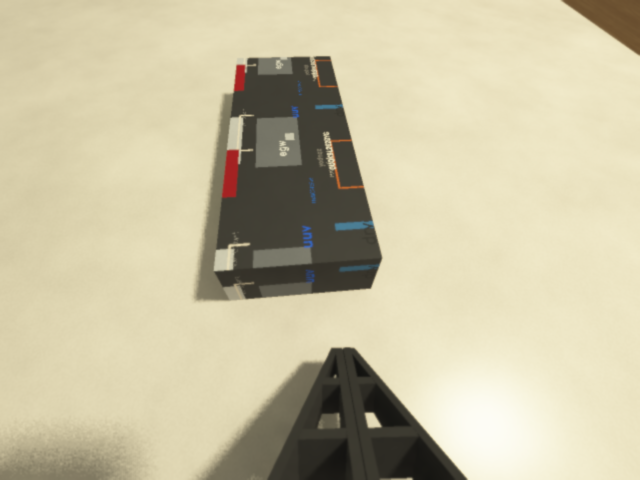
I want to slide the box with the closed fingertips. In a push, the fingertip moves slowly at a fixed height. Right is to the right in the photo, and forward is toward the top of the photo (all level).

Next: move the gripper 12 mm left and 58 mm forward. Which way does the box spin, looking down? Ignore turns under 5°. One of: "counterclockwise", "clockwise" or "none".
none

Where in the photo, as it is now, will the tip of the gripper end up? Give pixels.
(307, 214)

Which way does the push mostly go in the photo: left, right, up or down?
up

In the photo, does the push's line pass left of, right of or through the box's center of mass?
Through it
